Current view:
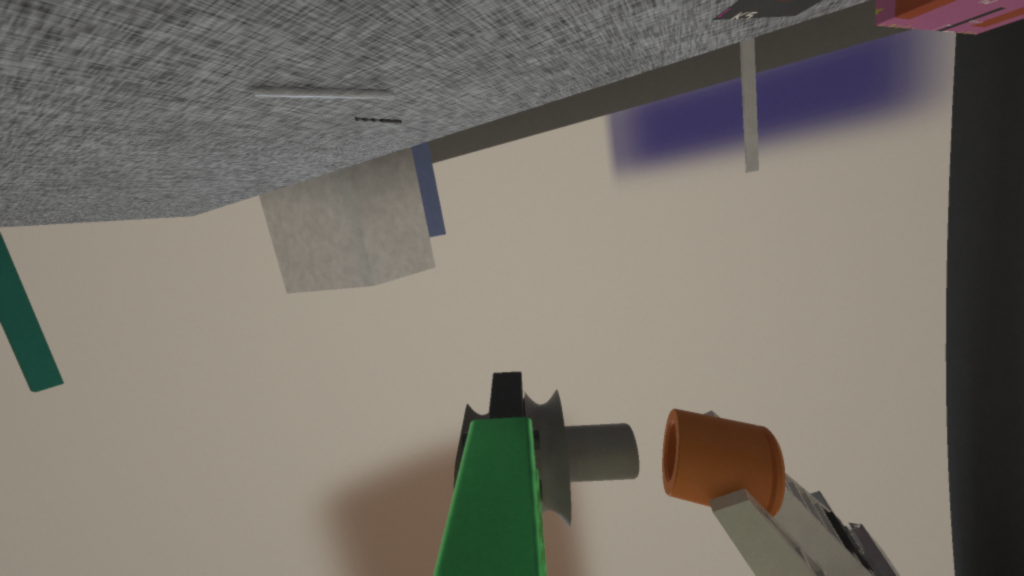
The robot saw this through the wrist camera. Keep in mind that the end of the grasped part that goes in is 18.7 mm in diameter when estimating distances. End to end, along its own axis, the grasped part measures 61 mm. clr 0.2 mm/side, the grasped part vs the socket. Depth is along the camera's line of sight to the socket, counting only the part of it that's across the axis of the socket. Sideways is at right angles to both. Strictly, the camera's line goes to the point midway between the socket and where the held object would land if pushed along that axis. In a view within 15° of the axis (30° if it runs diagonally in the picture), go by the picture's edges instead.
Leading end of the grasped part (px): [631, 450]
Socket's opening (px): [669, 450]
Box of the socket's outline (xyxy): [664, 422, 675, 479]
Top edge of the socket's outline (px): [671, 422]
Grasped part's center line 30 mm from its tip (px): [548, 454]
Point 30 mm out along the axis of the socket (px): [584, 430]
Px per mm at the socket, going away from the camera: 0.6
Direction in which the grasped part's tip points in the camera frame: [1.00, -0.06, -0.02]
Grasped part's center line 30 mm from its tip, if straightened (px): [550, 431]
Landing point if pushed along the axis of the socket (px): [668, 459]
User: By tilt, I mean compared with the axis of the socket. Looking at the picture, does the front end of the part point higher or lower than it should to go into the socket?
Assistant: higher
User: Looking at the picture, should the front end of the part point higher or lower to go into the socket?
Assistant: lower
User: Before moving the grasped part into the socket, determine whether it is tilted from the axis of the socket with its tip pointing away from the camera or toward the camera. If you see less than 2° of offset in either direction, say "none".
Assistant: Away
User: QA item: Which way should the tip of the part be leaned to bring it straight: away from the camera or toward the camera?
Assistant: The tip should be leaned 9° toward the camera.
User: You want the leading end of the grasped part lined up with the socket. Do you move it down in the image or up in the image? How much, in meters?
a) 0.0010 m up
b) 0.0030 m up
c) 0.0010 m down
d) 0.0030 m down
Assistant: b
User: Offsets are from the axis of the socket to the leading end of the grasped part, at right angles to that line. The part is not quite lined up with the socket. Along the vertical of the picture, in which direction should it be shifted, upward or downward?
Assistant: Upward
